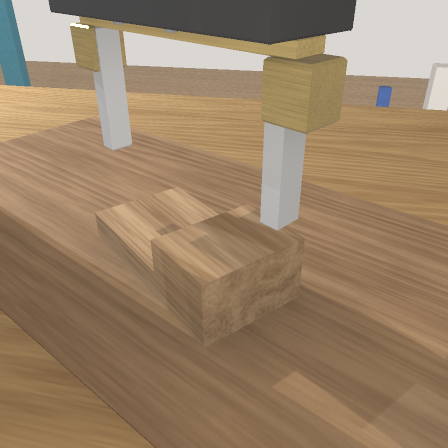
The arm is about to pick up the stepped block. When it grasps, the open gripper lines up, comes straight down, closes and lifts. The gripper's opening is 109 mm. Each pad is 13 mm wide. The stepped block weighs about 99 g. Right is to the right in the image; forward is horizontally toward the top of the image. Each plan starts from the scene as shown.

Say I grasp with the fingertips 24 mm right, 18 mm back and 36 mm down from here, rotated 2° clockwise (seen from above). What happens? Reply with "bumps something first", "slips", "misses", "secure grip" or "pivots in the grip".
secure grip

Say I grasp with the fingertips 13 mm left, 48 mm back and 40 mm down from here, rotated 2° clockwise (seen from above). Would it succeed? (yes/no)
no

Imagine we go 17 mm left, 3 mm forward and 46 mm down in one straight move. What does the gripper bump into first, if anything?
The stepped block

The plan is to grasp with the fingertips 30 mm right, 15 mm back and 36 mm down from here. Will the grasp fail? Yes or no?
No

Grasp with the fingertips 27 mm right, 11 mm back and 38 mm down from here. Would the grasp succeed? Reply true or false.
true

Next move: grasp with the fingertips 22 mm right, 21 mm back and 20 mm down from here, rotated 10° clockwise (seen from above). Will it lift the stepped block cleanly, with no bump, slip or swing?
No

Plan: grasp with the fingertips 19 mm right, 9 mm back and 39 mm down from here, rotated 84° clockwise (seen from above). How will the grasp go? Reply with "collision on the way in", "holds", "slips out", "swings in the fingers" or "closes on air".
holds

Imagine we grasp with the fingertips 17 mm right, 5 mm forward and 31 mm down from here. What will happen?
It's held firmly, and lifts cleanly.

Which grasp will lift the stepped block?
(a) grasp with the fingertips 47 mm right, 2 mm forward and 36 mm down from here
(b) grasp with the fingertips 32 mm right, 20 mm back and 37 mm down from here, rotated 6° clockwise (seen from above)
(b)
